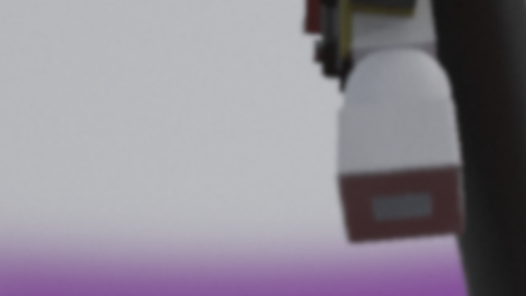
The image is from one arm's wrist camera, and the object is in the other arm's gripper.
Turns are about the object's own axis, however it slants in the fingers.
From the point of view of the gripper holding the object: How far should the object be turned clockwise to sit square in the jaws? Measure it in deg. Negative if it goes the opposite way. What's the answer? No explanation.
-12
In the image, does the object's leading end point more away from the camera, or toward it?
Toward
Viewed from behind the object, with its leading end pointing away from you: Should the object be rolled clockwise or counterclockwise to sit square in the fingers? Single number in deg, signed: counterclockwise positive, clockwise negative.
12
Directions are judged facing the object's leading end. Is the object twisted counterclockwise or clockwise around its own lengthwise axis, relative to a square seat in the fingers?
Counterclockwise
